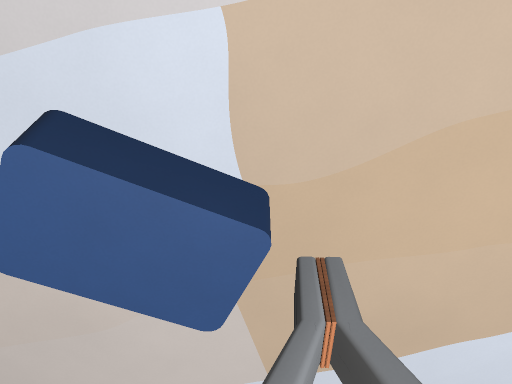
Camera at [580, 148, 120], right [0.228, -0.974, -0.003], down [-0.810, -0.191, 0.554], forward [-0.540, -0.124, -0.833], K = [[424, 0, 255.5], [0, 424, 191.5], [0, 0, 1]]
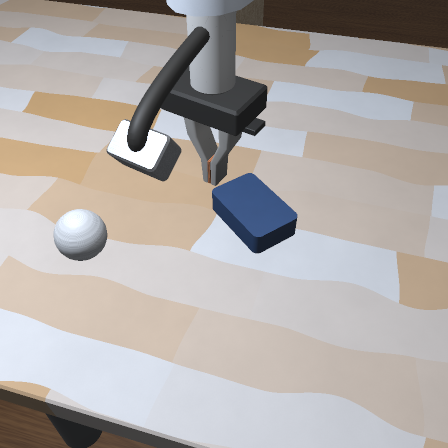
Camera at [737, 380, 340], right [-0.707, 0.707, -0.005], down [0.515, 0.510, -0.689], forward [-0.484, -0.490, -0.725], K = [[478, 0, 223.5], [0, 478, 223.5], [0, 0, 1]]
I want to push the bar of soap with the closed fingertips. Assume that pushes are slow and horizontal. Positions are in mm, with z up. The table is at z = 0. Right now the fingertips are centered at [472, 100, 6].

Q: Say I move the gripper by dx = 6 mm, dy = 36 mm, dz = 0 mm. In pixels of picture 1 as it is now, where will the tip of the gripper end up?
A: [226, 251]

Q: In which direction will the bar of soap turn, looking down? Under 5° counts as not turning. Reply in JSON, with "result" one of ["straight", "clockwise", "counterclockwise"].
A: {"result": "straight"}

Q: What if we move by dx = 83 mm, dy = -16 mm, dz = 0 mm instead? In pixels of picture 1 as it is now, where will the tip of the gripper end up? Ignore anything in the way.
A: [465, 79]

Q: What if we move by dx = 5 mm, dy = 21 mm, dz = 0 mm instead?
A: [266, 261]
